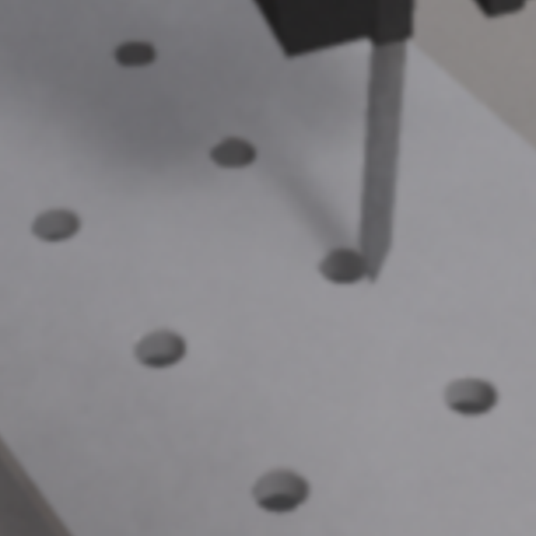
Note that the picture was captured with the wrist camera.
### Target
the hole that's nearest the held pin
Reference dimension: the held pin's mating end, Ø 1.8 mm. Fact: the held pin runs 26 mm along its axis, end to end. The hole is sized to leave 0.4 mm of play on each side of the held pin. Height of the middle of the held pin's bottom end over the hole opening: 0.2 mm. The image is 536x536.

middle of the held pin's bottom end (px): (372, 281)
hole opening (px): (343, 265)
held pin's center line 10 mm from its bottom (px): (383, 130)
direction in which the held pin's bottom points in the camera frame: [-0.06, 0.81, 0.58]
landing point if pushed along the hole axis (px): (372, 284)
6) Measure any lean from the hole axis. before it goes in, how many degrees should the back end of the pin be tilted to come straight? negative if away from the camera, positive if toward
+5°
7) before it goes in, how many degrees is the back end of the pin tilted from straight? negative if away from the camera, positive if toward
-5°
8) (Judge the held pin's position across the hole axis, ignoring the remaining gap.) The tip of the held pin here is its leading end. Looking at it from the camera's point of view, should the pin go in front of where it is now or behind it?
behind
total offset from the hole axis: 0.002 m
